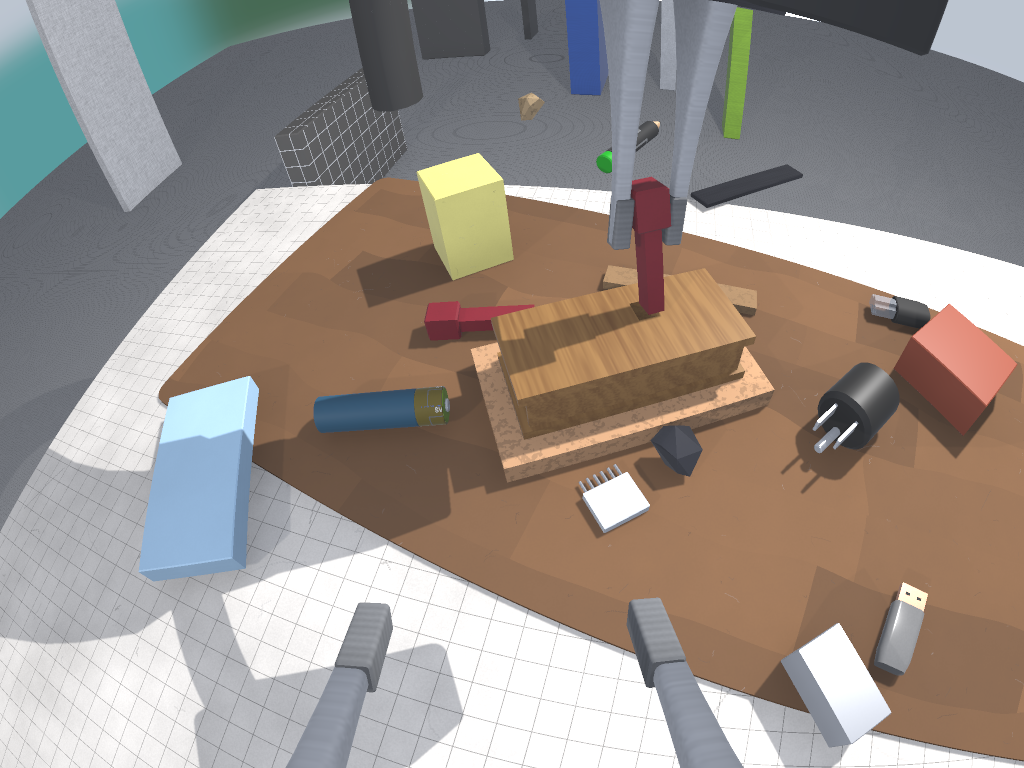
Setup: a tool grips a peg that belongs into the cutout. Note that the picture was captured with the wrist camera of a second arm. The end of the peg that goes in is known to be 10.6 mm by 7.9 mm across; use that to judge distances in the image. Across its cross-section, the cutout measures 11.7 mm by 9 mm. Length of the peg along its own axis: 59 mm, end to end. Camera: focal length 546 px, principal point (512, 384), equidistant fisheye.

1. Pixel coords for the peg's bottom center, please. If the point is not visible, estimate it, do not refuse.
(651, 307)
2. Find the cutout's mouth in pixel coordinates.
(643, 309)
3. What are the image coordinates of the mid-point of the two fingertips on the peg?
(644, 243)
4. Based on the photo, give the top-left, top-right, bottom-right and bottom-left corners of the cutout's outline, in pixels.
(629, 303), (647, 299), (657, 316), (639, 320)
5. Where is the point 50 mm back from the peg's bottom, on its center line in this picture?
(645, 204)
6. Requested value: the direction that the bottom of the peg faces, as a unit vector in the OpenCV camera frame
[0.18, 0.75, 0.64]
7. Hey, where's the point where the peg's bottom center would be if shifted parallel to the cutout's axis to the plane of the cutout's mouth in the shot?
(651, 309)
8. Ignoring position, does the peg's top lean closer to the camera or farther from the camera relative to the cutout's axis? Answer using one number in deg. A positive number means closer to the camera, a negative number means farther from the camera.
-9
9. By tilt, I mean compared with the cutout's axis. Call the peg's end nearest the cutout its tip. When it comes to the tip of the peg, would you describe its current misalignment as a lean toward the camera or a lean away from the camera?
Toward
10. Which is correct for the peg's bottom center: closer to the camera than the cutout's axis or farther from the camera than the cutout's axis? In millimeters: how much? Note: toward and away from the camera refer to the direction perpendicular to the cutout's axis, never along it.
Farther, 1.1 mm
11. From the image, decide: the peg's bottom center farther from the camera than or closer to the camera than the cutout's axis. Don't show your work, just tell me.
Farther
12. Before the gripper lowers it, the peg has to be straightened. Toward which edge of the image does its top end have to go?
Right
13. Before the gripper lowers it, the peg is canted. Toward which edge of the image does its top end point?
Left
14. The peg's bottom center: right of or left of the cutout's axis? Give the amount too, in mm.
Right, 3.7 mm
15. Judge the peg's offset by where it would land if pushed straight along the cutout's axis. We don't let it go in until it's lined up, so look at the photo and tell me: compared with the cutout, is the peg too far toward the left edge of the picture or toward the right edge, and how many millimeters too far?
Toward the right edge, 3.7 mm
